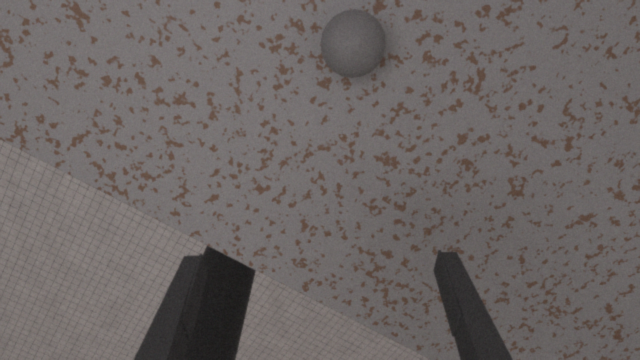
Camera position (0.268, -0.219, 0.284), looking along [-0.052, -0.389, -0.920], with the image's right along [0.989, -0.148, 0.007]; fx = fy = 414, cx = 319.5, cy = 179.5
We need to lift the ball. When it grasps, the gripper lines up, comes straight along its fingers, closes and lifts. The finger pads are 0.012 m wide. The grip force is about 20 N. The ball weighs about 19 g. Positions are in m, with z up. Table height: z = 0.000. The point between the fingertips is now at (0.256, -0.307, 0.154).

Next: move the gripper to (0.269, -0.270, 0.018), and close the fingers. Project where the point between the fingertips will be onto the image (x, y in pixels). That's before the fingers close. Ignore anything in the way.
(331, 89)

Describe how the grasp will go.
The fingers miss it, and close on air.
